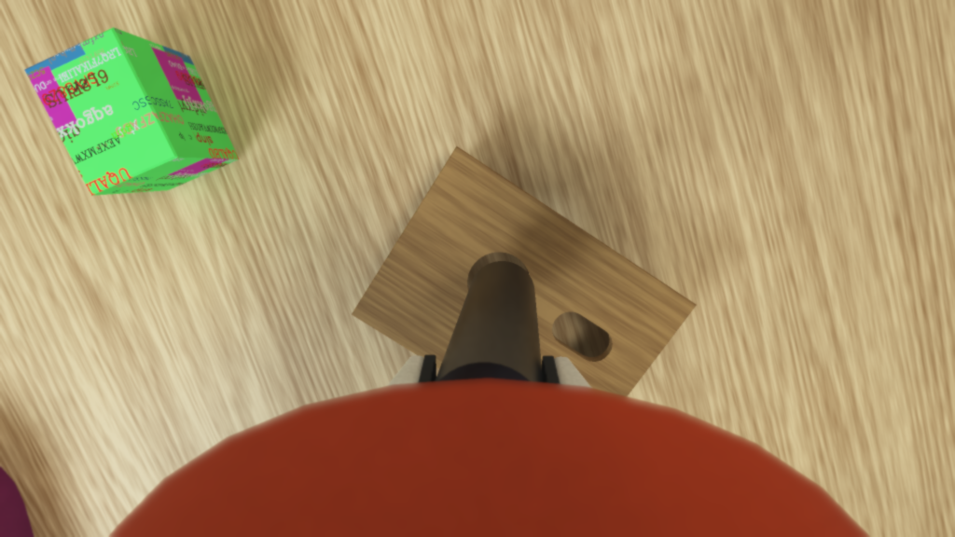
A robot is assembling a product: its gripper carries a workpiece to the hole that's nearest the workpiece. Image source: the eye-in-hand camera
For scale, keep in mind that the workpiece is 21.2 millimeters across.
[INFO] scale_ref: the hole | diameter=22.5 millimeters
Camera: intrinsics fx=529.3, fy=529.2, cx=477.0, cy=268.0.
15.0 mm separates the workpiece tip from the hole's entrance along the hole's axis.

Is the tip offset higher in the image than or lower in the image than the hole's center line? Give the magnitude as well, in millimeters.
0 mm
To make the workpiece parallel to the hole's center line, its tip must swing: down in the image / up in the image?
down
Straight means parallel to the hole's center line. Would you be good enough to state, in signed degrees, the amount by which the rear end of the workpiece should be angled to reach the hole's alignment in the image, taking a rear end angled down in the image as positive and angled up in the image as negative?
-2°
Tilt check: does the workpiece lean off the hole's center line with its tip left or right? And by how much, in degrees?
3° right
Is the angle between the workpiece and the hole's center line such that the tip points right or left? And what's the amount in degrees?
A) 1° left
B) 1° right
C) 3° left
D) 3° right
D
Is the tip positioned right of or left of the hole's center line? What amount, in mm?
1 mm right
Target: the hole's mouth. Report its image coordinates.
(498, 283)
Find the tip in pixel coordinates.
(502, 292)
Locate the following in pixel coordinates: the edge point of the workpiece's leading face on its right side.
(534, 293)
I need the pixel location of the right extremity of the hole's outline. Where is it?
(530, 283)
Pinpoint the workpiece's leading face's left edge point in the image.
(470, 292)
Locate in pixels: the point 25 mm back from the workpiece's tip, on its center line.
(499, 316)
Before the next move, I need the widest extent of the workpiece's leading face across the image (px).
65
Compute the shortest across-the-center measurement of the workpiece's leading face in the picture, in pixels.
62
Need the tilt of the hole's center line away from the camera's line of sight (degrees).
12
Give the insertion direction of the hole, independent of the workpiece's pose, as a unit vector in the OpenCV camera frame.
[0.02, -0.19, 0.98]
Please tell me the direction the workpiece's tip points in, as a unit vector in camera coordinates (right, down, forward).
[0.08, -0.22, 0.97]
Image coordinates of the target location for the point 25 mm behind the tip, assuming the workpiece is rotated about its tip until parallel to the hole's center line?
(504, 313)
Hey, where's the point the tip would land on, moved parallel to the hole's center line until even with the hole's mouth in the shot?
(501, 282)
